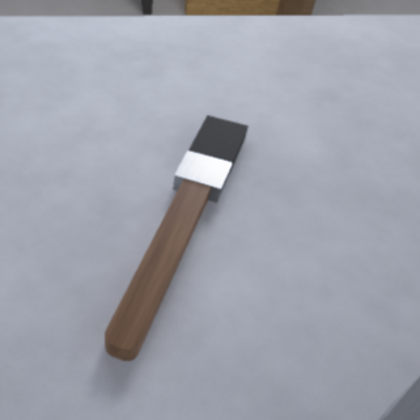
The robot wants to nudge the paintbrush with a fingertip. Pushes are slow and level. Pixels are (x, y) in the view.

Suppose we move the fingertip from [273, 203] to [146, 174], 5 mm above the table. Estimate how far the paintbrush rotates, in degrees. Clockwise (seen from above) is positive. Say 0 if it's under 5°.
-30
